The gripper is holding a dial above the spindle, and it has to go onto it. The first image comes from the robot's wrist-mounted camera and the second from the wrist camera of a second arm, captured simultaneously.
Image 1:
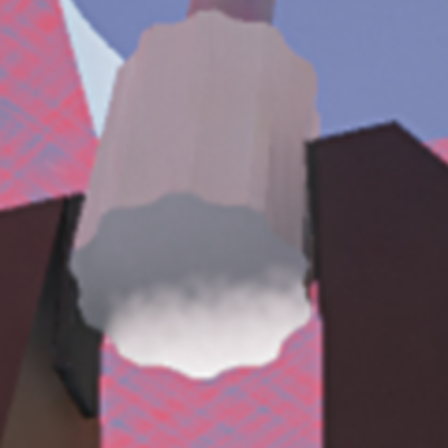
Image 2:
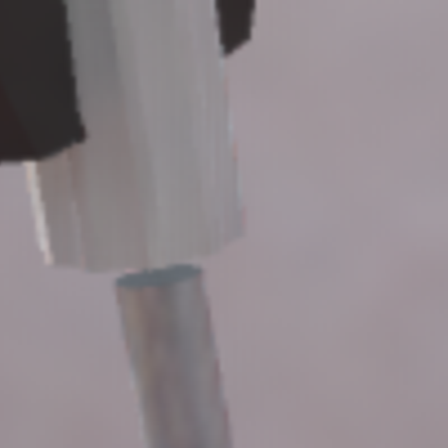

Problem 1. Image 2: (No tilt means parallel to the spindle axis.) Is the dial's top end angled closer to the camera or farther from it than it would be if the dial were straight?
It's angled closer to the camera.
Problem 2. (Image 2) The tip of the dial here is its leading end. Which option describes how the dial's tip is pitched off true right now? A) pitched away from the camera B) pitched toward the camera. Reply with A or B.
A
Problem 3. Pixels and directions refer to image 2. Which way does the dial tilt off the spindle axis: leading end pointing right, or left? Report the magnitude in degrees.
left, 1 deg
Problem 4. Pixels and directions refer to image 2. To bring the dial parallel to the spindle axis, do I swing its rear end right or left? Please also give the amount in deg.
left, 1 deg
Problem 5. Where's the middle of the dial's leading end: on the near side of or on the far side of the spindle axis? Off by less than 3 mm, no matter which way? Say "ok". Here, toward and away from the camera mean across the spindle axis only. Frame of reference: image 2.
ok
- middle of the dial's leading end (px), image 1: (216, 98)
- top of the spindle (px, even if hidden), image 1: (222, 63)
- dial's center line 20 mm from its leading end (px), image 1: (193, 263)
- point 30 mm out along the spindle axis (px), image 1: (174, 343)
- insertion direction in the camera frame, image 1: [0.13, -0.58, 0.81]
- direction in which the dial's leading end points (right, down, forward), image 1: [0.10, -0.51, 0.85]
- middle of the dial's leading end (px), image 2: (143, 240)
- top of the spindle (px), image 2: (158, 276)
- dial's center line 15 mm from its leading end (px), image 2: (115, 62)
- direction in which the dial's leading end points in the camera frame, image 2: [0.06, 0.90, 0.43]
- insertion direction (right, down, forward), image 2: [0.10, 0.93, 0.36]
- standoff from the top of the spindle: 2.9 mm
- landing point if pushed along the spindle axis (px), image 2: (149, 274)
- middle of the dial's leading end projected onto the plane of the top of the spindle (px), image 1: (220, 75)
